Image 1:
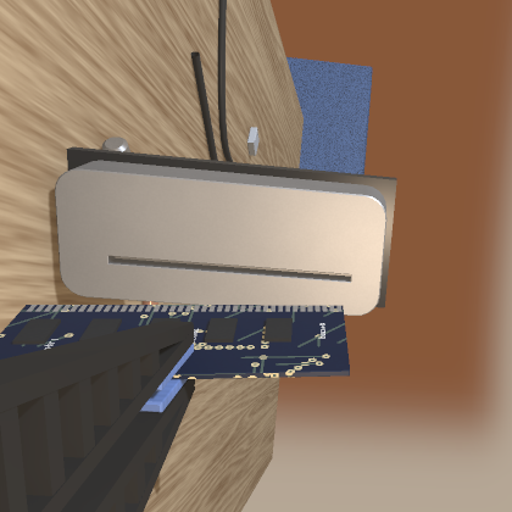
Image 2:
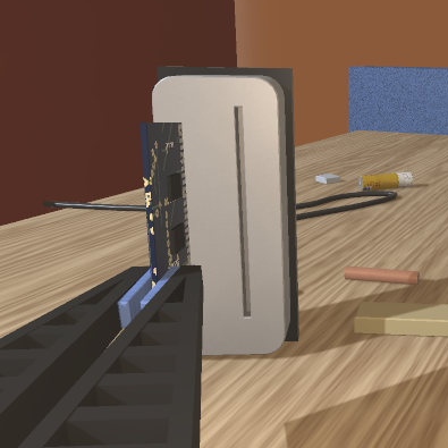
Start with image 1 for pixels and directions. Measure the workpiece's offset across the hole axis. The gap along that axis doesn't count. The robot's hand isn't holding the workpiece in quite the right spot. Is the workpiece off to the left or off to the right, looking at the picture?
It's off to the right.
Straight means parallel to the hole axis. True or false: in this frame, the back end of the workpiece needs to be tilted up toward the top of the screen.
True
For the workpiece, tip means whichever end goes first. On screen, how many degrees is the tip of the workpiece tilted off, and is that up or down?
4.5°, up
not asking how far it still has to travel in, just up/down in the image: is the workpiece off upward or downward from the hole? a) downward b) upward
b
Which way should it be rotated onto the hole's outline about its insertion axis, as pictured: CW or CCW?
CW
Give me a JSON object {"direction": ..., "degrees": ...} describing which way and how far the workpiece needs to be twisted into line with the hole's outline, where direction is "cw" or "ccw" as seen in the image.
{"direction": "cw", "degrees": 1.7}
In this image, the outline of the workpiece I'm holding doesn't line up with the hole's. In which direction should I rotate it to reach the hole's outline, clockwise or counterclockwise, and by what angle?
Clockwise, 1.7°.
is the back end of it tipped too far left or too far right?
right
